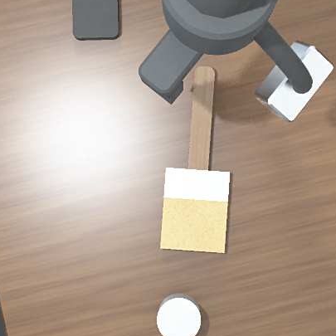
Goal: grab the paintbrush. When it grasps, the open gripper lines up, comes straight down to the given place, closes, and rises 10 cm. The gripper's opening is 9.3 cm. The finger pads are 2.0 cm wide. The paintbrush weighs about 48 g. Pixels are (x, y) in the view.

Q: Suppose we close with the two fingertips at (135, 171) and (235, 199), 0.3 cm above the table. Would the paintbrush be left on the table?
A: No
